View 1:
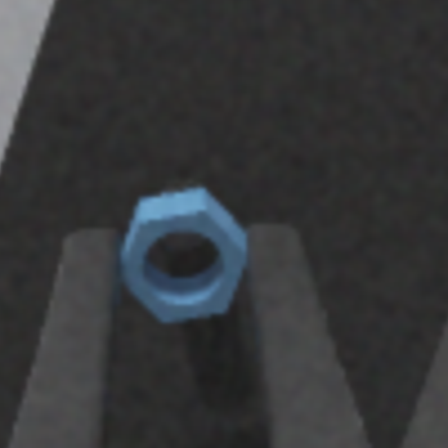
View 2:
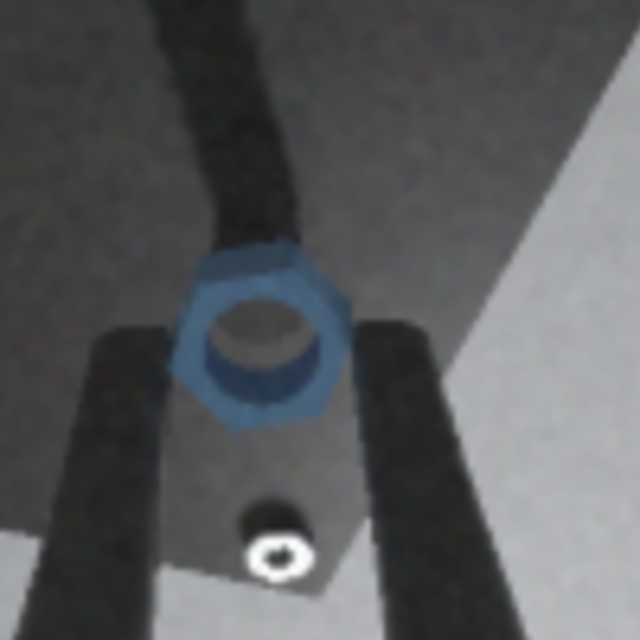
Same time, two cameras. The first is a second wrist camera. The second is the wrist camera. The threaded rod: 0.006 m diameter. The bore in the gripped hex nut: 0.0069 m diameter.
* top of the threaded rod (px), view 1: (182, 219)
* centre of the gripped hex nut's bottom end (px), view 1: (182, 242)
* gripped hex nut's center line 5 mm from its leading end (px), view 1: (183, 267)
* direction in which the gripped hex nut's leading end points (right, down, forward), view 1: [-0.01, -0.40, 0.92]
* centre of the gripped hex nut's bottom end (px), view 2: (260, 317)
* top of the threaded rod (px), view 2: (260, 312)
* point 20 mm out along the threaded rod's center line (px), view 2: (267, 553)
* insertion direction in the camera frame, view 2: [-0.02, -0.66, 0.75]
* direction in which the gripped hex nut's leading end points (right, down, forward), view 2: [-0.01, -0.40, 0.92]
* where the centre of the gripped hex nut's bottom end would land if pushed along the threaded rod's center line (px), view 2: (260, 290)
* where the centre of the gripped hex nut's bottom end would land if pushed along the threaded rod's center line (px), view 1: (182, 239)
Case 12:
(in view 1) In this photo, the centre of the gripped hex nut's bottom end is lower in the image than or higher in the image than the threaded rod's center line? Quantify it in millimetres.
lower, 1.8 mm
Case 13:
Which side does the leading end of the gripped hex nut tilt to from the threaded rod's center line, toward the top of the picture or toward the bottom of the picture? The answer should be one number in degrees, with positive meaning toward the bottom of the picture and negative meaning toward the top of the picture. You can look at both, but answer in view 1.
-17.7
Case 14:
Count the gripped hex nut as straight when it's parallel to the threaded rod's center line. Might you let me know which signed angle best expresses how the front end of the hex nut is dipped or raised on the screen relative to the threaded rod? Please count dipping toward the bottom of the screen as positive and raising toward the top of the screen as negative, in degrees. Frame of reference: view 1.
-17.7°
